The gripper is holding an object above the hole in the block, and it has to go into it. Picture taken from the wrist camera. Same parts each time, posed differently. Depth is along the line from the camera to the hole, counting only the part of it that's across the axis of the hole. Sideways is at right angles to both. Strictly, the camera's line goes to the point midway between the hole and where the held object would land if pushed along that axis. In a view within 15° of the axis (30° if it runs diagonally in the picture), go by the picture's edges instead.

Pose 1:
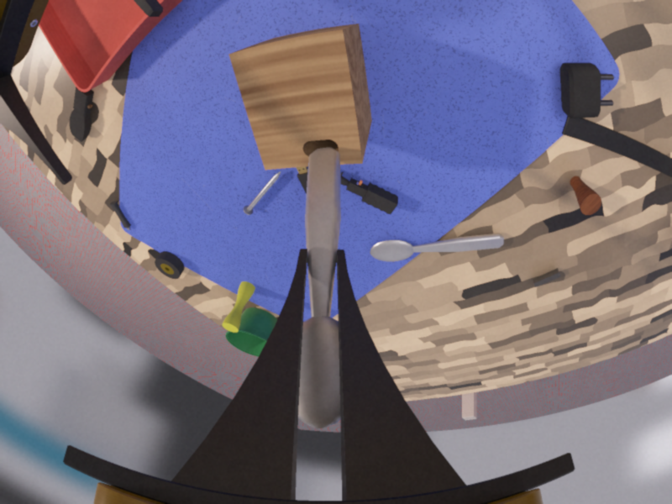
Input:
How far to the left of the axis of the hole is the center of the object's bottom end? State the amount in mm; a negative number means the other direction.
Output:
-2.3

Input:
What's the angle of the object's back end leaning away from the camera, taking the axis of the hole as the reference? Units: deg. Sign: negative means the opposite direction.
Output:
13

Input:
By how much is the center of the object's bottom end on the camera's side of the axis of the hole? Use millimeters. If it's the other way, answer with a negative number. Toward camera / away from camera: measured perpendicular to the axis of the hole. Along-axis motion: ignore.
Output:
1.4
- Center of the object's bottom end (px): (324, 150)

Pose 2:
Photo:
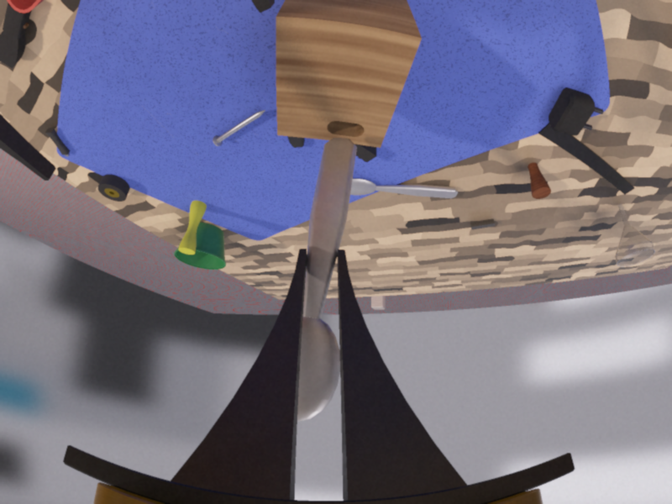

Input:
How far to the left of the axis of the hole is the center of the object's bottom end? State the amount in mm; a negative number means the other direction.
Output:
1.7

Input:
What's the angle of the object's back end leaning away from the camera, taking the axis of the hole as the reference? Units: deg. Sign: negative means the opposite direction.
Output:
5

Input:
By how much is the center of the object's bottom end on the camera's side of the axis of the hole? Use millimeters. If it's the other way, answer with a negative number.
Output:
1.6
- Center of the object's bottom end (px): (341, 140)

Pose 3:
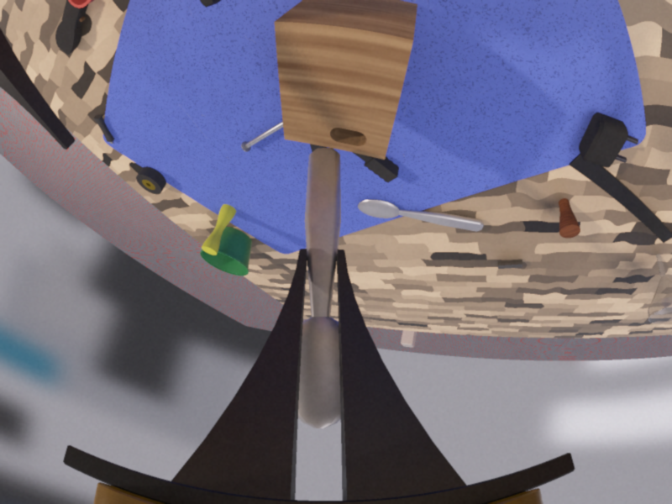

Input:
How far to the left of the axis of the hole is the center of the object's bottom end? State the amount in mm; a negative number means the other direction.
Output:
8.7

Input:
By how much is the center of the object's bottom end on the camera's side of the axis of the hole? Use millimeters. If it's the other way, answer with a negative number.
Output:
-7.0
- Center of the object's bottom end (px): (324, 150)

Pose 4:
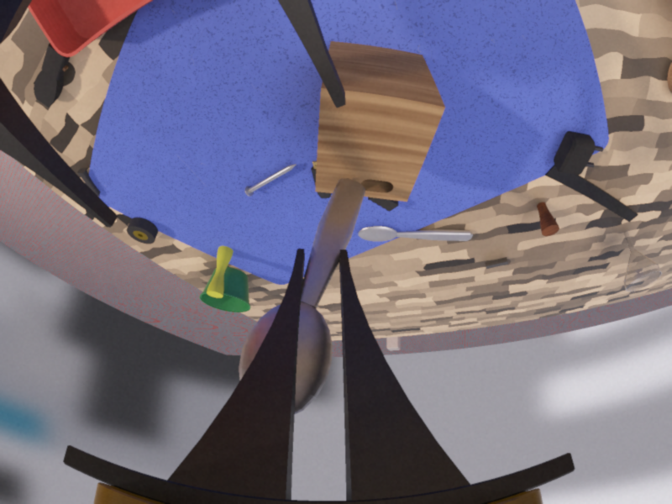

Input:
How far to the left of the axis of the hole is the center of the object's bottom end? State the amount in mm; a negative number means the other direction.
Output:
13.4

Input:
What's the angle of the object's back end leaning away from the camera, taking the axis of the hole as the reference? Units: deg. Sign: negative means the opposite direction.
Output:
-16

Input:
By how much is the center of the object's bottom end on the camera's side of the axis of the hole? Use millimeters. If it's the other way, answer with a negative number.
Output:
6.0
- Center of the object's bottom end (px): (353, 183)

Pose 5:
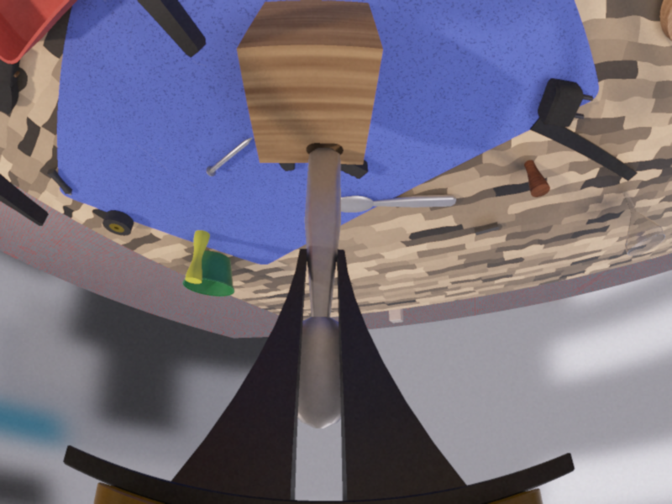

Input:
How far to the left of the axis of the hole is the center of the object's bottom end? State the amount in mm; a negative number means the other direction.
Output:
0.0

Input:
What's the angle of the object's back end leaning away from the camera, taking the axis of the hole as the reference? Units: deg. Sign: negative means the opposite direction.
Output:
0

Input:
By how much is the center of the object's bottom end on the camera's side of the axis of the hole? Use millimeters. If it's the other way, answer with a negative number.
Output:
0.0
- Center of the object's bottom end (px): (324, 150)

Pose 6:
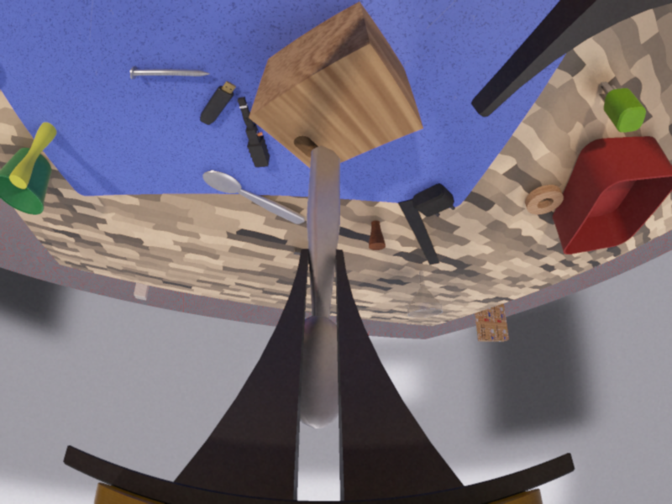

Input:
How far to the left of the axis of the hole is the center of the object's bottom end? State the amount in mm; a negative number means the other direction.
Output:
-9.4

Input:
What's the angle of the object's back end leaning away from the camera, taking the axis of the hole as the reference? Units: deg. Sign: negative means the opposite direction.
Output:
0

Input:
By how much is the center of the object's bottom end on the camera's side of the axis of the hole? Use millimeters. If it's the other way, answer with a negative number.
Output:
7.1
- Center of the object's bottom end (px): (326, 150)

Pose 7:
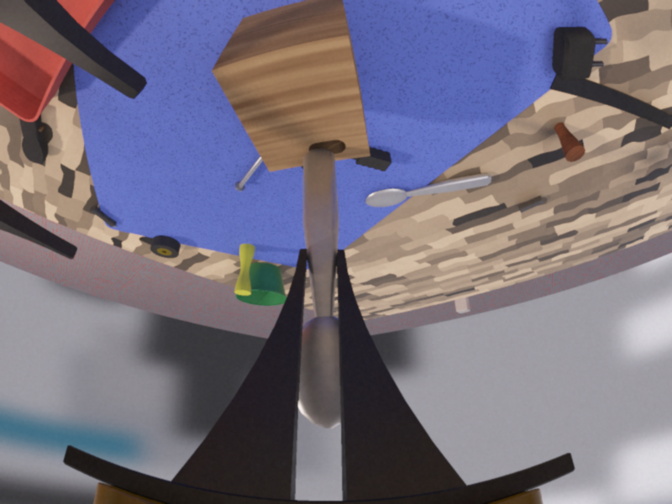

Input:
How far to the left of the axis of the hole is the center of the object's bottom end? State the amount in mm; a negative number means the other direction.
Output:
4.2

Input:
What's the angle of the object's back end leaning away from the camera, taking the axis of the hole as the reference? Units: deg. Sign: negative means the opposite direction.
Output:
0

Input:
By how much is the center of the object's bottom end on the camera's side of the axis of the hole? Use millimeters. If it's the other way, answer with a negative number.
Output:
-2.0
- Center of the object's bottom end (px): (318, 151)
